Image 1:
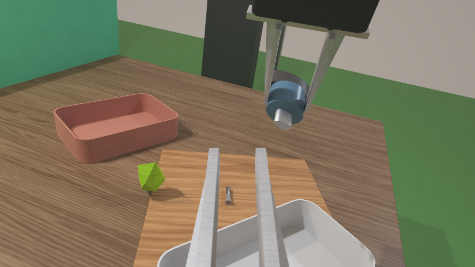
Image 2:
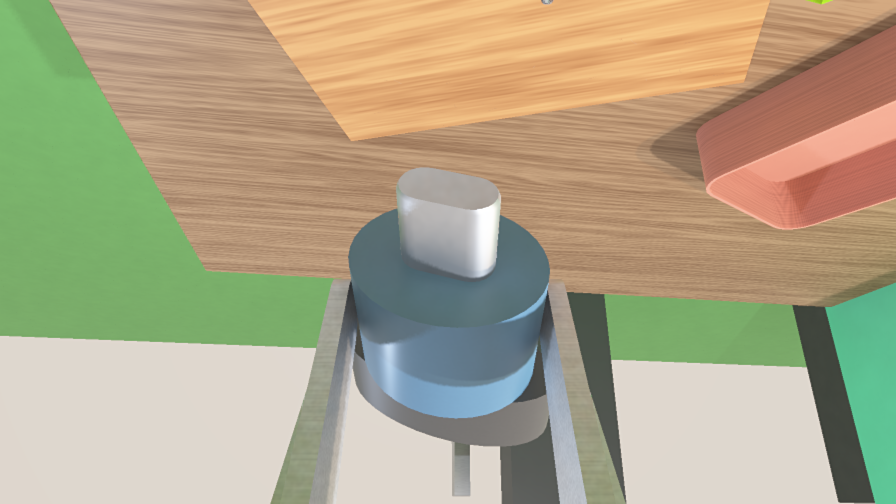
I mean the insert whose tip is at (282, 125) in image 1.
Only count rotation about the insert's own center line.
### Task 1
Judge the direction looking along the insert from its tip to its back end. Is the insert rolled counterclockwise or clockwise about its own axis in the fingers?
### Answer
Clockwise
